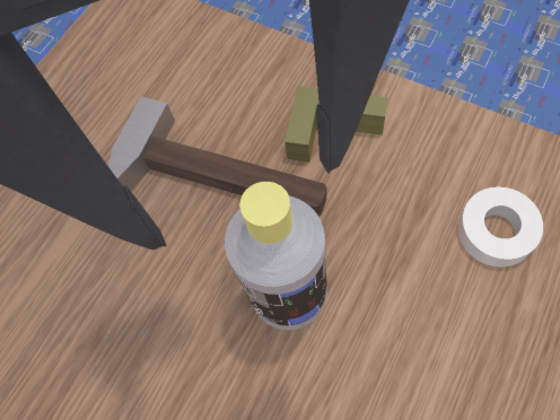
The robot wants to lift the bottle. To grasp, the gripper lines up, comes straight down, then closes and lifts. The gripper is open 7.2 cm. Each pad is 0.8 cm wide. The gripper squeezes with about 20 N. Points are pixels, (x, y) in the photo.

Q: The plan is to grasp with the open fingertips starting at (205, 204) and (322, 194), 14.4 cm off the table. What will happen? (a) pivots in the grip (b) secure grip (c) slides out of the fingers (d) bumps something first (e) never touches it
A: c
